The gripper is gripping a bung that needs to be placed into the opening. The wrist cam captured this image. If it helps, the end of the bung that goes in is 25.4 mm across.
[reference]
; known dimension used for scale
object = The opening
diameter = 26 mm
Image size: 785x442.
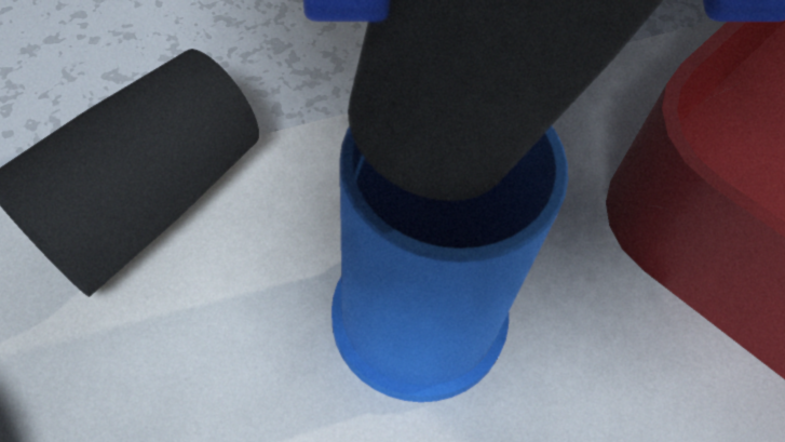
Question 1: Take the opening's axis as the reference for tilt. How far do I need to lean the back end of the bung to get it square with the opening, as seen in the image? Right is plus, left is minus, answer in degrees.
-14°
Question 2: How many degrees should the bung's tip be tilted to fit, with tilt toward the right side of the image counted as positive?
14°
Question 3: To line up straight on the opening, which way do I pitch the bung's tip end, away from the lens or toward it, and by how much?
Away from the lens, 4°
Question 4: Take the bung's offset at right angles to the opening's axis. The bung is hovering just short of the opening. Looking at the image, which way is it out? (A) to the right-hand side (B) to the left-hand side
B
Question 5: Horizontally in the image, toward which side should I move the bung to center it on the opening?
The right.
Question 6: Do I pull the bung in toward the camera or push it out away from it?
Pull it in toward the camera, 2.2 mm.
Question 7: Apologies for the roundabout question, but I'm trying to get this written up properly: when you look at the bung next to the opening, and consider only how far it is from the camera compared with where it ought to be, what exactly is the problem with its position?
It's too far from the camera
